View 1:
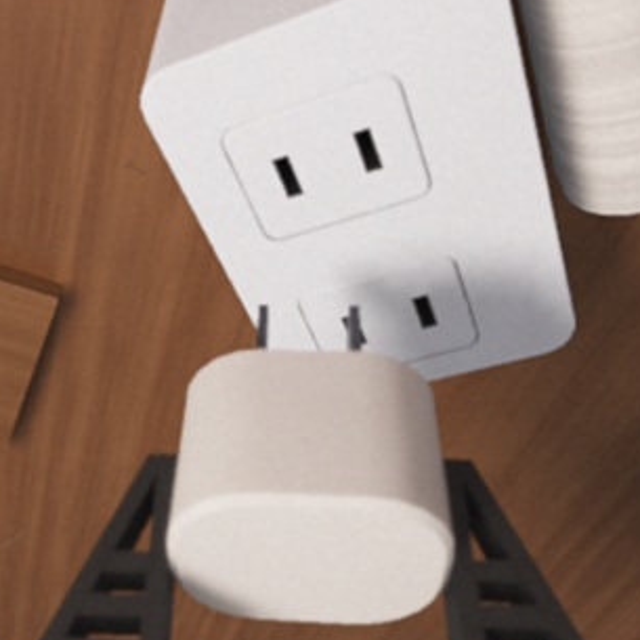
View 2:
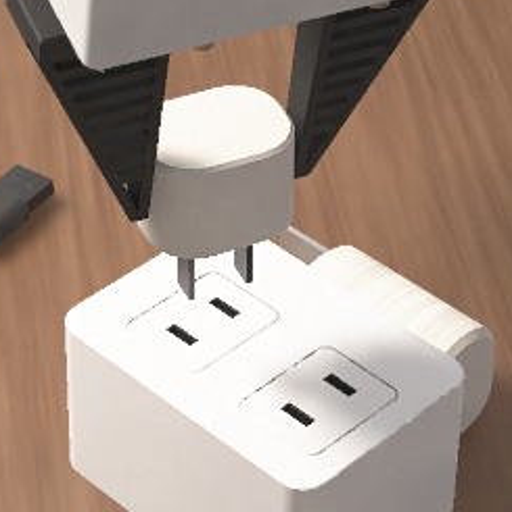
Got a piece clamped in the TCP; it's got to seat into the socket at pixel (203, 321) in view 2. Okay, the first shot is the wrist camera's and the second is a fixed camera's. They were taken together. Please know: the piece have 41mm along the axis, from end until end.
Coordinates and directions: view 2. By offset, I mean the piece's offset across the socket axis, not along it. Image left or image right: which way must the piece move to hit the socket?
Image left

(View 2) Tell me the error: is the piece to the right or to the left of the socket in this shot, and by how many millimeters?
To the right, 2.4 millimeters

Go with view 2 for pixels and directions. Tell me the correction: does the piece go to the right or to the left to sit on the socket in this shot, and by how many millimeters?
To the left, 2.4 millimeters

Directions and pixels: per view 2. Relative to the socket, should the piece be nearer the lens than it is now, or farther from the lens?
Farther

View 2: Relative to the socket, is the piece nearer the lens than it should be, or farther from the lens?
Nearer

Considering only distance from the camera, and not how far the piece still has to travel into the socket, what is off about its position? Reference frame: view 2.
It is too close to the camera

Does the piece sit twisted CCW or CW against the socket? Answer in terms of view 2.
It sits twisted 20.8° CW.

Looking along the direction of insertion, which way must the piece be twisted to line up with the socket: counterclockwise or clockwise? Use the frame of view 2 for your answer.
counterclockwise

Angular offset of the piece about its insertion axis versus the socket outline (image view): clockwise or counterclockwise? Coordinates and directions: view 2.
clockwise
